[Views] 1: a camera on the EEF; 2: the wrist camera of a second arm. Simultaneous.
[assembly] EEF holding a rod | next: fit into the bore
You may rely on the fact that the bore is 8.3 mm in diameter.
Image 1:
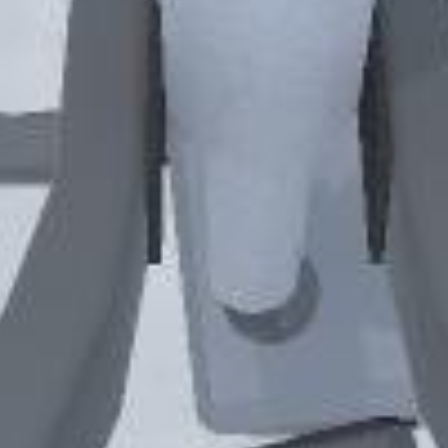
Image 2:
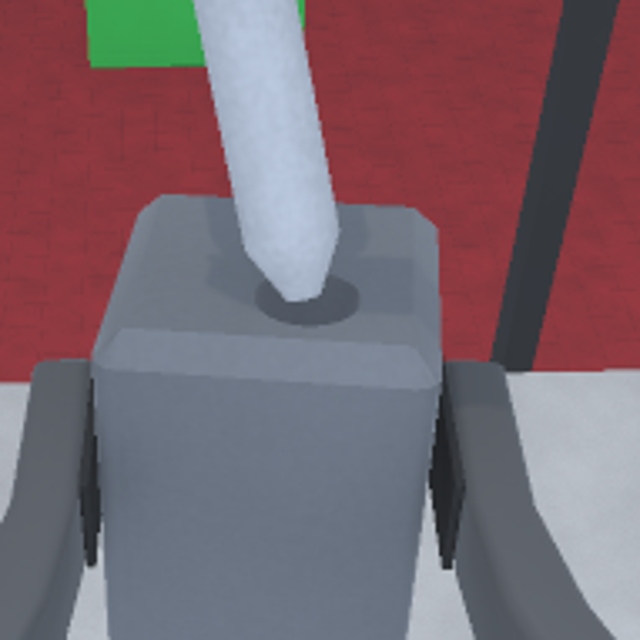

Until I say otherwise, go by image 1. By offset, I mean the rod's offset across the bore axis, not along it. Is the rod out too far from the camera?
Yes
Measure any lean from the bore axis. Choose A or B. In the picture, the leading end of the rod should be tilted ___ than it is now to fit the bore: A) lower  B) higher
B
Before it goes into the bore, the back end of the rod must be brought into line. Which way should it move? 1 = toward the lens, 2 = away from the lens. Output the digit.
2
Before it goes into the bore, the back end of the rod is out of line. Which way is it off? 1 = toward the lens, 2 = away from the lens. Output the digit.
1
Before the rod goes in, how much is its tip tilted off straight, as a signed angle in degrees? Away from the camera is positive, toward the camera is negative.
+14°
